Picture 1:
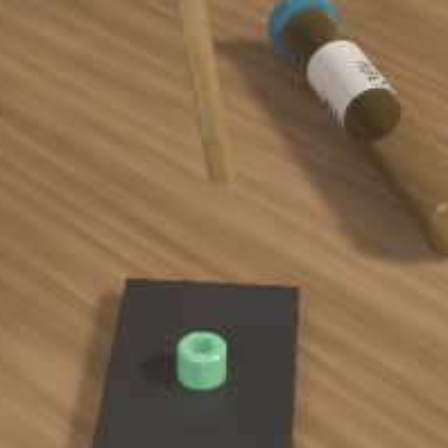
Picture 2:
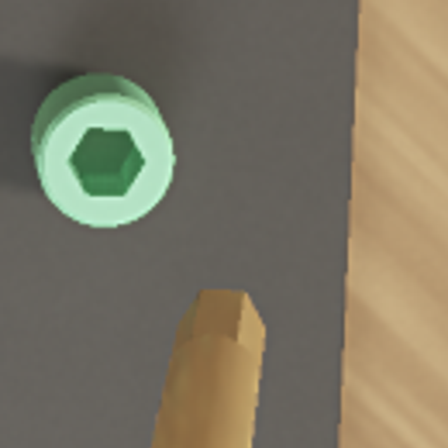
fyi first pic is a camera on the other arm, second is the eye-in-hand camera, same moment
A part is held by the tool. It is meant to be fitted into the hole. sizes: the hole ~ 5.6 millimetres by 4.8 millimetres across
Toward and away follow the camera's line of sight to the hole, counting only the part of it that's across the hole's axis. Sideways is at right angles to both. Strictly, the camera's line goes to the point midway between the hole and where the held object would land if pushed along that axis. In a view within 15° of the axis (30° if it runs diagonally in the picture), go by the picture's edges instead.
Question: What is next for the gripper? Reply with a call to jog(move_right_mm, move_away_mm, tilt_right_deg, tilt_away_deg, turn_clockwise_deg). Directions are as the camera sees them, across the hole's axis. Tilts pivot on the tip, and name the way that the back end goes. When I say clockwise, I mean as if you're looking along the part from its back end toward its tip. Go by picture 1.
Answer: jog(-3.2, 0.1, 10, -1, 0)

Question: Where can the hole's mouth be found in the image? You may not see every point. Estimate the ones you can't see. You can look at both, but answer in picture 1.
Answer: [202, 345]

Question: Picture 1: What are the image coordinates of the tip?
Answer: [222, 179]

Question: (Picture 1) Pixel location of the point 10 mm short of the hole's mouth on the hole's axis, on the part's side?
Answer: [203, 304]

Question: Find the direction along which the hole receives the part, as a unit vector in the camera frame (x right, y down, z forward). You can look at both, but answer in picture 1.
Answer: [-0.05, 0.88, 0.48]

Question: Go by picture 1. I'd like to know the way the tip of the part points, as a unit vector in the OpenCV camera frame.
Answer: [0.13, 0.87, 0.48]

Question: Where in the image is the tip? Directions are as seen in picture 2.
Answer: [222, 324]

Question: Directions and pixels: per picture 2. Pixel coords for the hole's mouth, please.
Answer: [106, 162]

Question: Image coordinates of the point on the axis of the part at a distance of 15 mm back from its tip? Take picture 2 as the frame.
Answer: [207, 407]

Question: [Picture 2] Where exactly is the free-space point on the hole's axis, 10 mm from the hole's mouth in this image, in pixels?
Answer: [120, 199]

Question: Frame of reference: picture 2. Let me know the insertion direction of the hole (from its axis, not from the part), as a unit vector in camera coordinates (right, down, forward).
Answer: [-0.05, -0.23, 0.97]

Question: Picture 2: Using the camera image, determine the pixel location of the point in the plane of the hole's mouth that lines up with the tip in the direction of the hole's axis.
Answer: [151, 160]

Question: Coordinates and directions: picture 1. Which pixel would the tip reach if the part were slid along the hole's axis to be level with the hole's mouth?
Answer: [218, 346]
